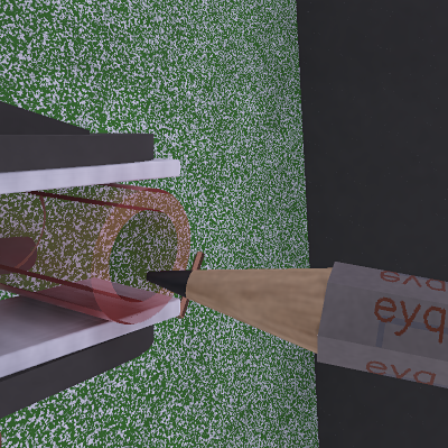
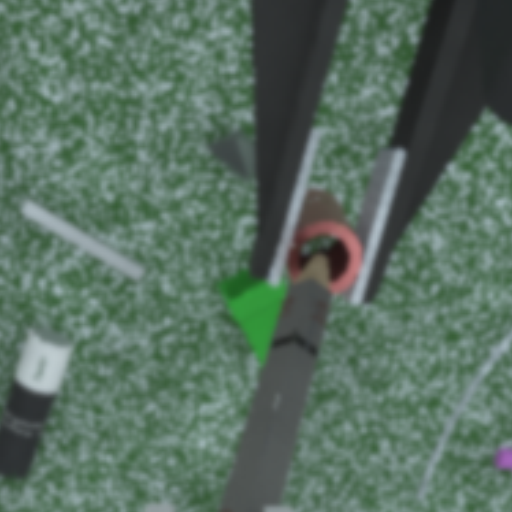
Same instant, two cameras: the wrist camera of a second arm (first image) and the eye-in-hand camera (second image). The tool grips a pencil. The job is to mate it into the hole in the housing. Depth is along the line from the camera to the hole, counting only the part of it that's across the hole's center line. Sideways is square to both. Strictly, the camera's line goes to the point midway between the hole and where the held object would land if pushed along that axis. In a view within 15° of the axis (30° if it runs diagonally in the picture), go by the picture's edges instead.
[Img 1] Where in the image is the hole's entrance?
(145, 255)

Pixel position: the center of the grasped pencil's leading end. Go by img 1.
(148, 275)

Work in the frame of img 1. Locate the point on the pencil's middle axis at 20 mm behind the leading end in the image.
(329, 310)

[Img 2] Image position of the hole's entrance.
(324, 259)

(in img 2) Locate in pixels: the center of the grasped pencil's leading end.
(322, 249)

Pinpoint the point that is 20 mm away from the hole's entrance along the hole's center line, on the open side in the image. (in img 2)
(331, 282)

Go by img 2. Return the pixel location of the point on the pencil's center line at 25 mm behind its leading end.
(304, 315)

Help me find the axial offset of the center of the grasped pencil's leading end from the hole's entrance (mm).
2.9

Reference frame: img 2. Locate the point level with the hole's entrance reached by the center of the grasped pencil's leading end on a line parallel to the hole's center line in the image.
(321, 246)

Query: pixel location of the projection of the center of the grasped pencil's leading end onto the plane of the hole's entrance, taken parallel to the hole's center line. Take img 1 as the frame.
(128, 271)

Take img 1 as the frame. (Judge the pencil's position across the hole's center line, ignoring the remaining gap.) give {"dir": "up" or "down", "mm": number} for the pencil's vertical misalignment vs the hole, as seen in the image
{"dir": "down", "mm": 2.1}

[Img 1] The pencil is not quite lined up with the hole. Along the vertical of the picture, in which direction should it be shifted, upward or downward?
Upward

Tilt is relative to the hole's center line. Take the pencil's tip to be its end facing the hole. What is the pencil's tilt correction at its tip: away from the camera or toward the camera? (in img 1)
The tip needs 20.7° away from the camera.

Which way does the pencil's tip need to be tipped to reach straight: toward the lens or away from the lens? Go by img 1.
Away from the lens, by 20.7°.

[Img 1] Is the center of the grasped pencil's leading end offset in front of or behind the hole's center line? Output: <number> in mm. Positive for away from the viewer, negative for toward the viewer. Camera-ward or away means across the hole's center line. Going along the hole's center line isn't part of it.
-1.9
